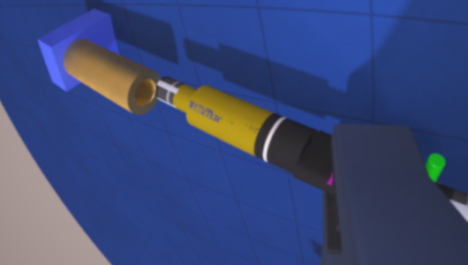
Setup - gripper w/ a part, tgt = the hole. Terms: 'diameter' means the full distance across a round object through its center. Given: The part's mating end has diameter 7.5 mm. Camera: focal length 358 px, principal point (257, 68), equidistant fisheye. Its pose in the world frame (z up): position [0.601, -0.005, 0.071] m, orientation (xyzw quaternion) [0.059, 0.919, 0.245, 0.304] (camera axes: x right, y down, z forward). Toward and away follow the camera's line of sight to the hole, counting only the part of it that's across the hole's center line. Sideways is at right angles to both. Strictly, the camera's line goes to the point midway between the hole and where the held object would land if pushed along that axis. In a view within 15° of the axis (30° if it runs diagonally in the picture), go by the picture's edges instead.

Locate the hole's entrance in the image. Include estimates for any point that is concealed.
(145, 92)
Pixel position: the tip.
(163, 87)
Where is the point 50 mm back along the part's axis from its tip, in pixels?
(313, 155)
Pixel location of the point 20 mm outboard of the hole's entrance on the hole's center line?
(193, 117)
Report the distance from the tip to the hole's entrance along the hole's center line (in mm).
4.9 mm
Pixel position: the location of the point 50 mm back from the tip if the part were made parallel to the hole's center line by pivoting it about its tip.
(313, 155)
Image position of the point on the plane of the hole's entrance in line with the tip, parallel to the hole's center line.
(152, 82)
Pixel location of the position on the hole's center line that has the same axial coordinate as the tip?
(156, 98)
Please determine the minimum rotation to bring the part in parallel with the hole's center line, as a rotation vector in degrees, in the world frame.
[0, 0, 0]
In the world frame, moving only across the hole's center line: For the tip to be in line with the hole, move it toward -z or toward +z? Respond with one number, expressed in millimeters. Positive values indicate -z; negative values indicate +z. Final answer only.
-3.7
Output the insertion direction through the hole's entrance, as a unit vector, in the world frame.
[0.95, -0.31, 0.00]
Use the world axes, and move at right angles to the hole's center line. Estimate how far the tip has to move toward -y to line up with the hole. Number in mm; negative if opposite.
-1.6
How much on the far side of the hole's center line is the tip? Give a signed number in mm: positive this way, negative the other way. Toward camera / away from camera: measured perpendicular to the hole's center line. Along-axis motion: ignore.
1.0
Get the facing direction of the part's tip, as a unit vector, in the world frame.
[0.95, -0.31, 0.00]
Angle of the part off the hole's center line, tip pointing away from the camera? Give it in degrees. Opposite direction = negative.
0
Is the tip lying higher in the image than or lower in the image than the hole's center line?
higher
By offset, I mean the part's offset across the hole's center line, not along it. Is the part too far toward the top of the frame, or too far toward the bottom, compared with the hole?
Too far toward the top
